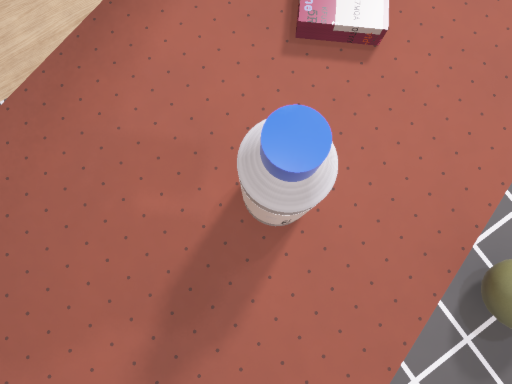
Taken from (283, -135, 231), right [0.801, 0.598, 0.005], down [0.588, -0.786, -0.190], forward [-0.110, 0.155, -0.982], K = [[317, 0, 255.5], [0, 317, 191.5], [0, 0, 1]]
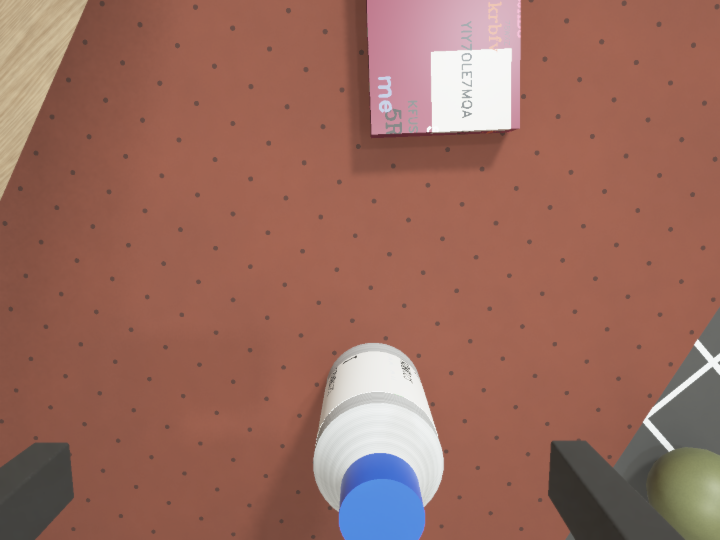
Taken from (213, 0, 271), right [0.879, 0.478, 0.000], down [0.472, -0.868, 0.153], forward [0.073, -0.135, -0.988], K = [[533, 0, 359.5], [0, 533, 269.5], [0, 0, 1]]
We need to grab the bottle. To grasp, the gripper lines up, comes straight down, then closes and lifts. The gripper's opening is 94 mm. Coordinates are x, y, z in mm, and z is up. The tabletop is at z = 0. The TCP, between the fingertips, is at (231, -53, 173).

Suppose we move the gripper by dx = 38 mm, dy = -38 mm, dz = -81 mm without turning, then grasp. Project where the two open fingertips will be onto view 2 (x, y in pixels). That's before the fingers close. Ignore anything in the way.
(244, 484) and (503, 483)

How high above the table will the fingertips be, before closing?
92 mm

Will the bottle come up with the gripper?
Yes
